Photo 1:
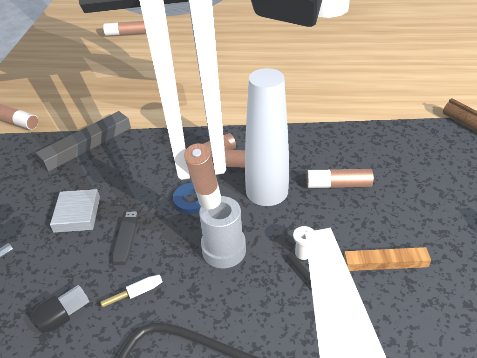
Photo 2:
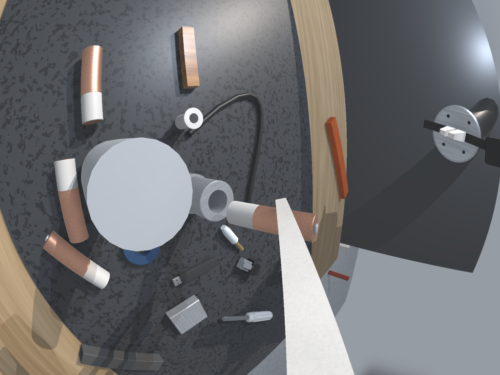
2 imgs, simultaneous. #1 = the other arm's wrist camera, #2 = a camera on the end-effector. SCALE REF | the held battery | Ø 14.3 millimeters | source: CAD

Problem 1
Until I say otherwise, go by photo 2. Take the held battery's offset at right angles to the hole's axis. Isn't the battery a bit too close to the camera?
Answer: No
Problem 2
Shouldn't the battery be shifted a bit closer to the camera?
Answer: Yes
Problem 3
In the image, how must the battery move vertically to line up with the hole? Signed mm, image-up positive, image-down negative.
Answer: +3.5 mm
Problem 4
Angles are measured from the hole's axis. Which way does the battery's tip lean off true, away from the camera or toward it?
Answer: Toward
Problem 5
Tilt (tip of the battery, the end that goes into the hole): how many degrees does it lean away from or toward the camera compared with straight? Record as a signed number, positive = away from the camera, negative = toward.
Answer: -12.9°
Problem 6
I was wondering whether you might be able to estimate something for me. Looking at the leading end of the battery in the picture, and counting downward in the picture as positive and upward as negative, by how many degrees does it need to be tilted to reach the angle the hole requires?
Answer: -5.1°
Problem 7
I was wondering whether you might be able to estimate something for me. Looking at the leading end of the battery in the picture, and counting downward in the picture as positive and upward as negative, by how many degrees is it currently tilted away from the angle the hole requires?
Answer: +5.1°
